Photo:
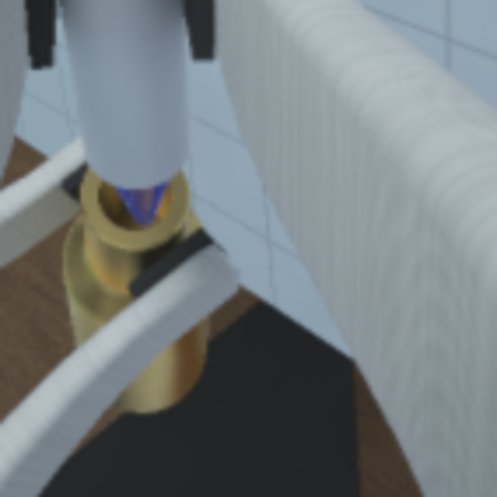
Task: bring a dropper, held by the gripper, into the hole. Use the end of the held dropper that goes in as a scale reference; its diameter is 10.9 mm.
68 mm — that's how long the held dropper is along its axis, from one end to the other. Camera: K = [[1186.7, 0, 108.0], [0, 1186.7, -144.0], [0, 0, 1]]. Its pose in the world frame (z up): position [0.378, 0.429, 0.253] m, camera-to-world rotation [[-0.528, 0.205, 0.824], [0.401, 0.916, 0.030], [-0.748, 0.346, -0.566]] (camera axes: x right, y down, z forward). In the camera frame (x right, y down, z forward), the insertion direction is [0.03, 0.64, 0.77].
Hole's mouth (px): (135, 195)
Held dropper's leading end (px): (144, 218)
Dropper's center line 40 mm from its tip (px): (126, 37)
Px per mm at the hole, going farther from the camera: 6.2
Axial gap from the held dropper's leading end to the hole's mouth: 17.8 mm
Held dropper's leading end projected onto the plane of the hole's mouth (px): (146, 267)
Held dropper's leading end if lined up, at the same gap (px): (133, 142)

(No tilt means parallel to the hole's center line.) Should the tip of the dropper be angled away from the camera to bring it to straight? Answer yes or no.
yes

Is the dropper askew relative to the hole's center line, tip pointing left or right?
Right

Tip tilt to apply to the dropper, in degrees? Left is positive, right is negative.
+2°

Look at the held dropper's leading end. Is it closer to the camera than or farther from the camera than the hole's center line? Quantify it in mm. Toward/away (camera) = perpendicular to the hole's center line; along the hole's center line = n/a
Closer, 11.3 mm

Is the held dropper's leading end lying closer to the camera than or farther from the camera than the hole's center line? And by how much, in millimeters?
Closer, 11.3 mm

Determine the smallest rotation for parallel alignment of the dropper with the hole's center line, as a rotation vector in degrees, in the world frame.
[-3, 1, -6]

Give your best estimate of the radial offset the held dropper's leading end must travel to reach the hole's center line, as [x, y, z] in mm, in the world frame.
[5.0, -8.3, -6.0]

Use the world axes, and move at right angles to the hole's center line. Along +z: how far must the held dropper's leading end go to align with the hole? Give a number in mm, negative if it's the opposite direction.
-6.0
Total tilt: 7°
